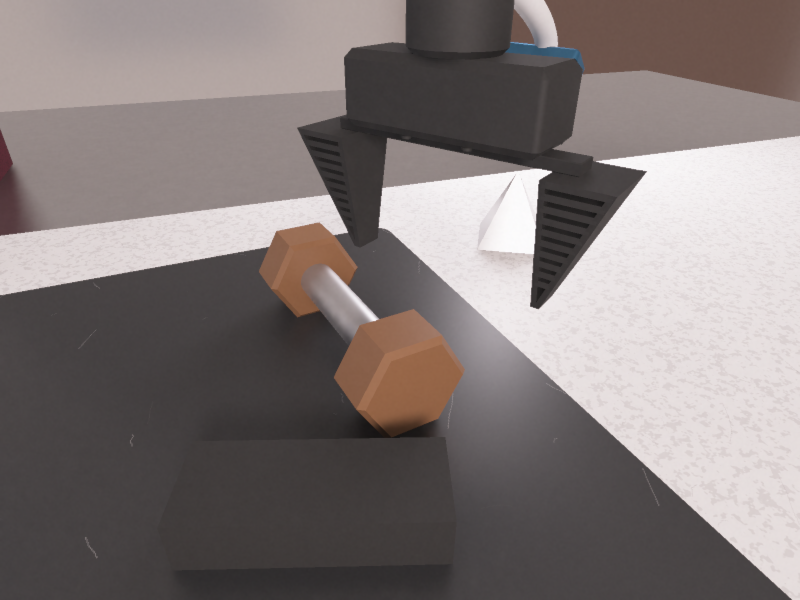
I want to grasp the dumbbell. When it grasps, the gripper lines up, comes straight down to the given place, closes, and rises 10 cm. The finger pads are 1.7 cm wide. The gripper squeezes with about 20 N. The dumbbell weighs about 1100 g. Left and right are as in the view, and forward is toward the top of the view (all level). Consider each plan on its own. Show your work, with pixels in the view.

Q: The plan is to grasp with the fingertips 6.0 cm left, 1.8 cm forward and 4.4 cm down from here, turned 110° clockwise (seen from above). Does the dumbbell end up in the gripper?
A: Open fingertips: (260, 345) and (416, 293)
Their height above the table: 2.5 cm
Way in: clear.
The fingers overlap it by 1.5 cm from their tips.
Width at the pads: 2.4 cm
Once gripped, the pads press on it head-on.
Weight: about 1100 g
Center of mass: (347, 313), 0.2 cm horizontally from the middle of where it's gripped
The pads can hold that.
Answer: Yes.

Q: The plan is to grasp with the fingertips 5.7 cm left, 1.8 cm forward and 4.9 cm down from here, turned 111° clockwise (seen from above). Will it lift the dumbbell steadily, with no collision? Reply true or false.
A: Open fingertips: (265, 350) and (421, 298)
Their height above the table: 2.0 cm
Way in: clear.
The fingers overlap it by 1.9 cm from their tips.
Width at the pads: 2.4 cm
Once gripped, the pads press on it head-on.
Weight: about 1100 g
Center of mass: (347, 313), 0.0 cm horizontally from the middle of where it's gripped
The pads can hold that.
Answer: true

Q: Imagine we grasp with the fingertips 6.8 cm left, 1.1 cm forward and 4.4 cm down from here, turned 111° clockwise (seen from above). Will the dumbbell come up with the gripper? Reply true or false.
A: Open fingertips: (243, 352) and (405, 299)
Their height above the table: 2.5 cm
Way in: clear.
The fingers overlap it by 1.5 cm from their tips.
Width at the pads: 2.3 cm
Once gripped, the pads press on it head-on.
Weight: about 1100 g
Center of mass: (347, 313), 0.1 cm horizontally from the middle of where it's gripped
The pads can hold that.
Answer: true

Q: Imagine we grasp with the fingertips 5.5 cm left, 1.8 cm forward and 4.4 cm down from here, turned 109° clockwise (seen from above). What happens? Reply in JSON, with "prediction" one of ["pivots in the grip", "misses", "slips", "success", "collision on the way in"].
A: Open fingertips: (269, 345) and (422, 292)
Their height above the table: 2.5 cm
Way in: clear.
The fingers overlap it by 1.5 cm from their tips.
Width at the pads: 2.5 cm
Once gripped, the pads press on it about 5° from head-on.
Weight: about 1100 g
Center of mass: (347, 313), 0.1 cm horizontally from the middle of where it's gripped
The pads can hold that.
Answer: {"prediction": "success"}
